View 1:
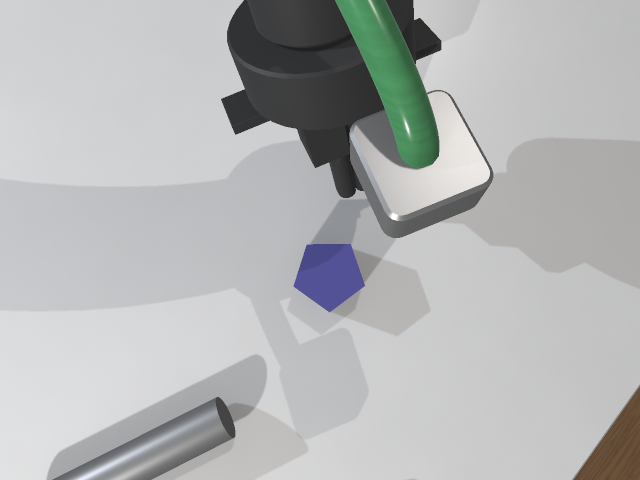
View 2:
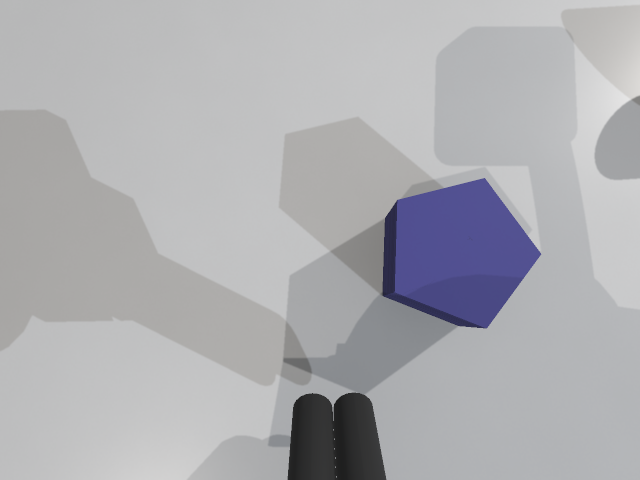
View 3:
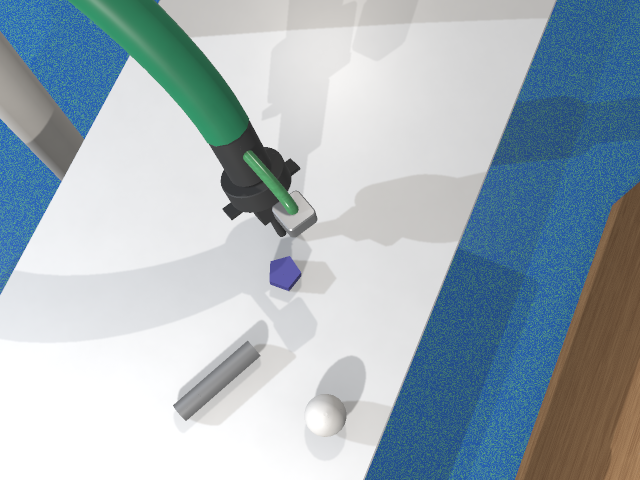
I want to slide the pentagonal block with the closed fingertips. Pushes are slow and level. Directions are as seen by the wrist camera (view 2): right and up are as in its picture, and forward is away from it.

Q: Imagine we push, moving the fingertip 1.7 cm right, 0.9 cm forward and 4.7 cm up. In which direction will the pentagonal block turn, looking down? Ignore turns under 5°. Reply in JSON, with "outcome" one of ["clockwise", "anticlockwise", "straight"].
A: {"outcome": "clockwise"}

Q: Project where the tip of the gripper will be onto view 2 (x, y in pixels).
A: [388, 246]

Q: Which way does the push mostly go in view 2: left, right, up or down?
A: up

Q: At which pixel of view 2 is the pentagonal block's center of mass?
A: [448, 254]
